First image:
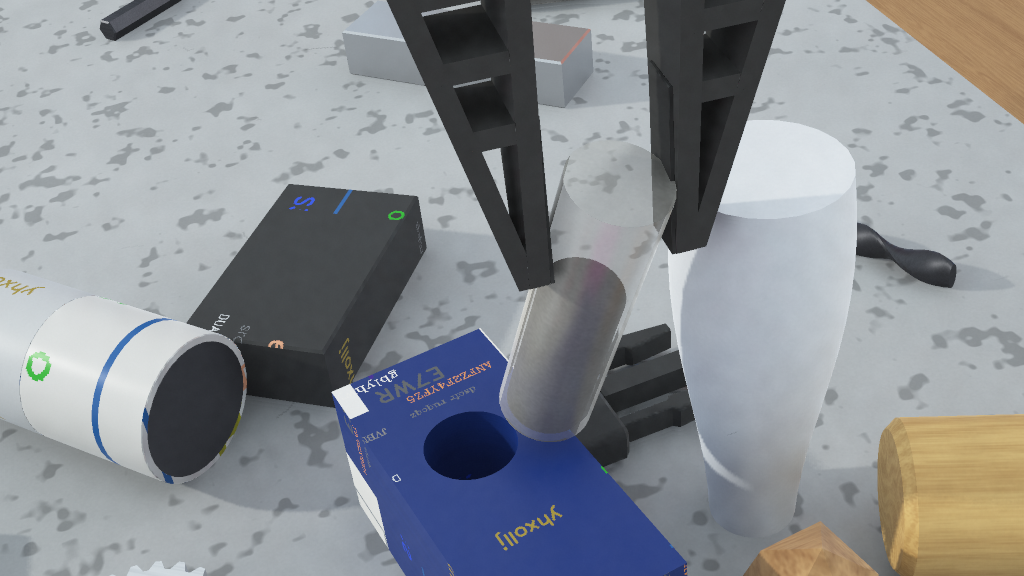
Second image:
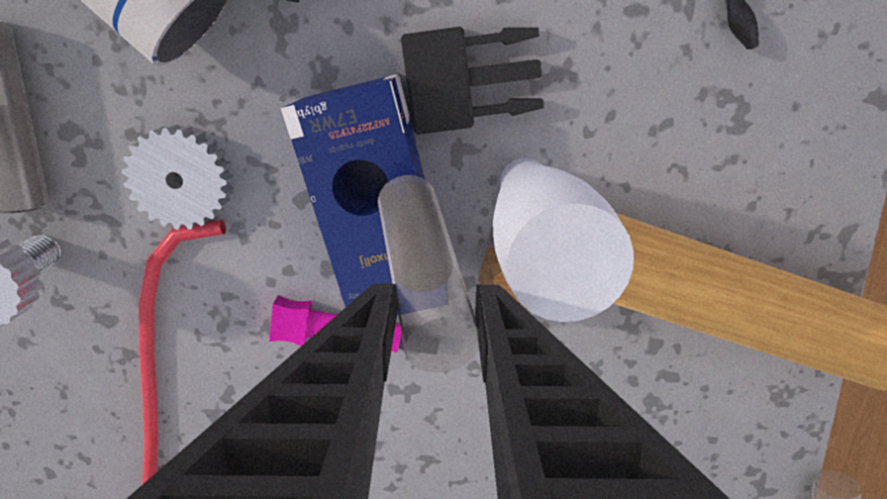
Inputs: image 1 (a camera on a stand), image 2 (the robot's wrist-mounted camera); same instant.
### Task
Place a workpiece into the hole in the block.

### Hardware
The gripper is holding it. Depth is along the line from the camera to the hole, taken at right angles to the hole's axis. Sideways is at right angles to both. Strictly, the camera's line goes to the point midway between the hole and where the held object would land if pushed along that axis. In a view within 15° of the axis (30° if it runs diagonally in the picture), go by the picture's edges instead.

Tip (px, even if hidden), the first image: (544, 404)
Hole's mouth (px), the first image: (470, 444)
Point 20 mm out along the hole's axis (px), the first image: (457, 363)
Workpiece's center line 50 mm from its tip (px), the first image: (605, 226)
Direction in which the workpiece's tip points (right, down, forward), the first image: [-0.16, 0.61, 0.78]
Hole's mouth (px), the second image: (360, 188)
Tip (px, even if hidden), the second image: (406, 198)
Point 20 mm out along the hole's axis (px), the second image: (351, 206)
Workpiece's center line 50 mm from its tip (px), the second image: (435, 314)
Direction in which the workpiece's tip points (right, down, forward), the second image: [-0.18, -0.60, 0.78]
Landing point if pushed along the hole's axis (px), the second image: (407, 193)
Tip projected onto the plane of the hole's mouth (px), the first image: (547, 430)
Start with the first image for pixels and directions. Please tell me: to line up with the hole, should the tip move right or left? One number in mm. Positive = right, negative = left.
-14
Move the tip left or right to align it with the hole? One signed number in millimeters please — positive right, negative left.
-14
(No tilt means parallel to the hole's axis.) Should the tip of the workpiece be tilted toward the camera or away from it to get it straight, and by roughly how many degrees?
Toward the camera, 15.2°
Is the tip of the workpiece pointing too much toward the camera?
No
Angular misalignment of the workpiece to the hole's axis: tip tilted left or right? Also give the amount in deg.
Left, 13.1 degrees
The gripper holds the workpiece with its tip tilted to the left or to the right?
The tip is tilted to the left.
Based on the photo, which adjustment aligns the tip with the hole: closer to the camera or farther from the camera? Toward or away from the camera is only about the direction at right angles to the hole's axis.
Closer
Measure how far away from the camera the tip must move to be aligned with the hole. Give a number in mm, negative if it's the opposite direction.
-1
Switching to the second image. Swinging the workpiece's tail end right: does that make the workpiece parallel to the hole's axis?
No
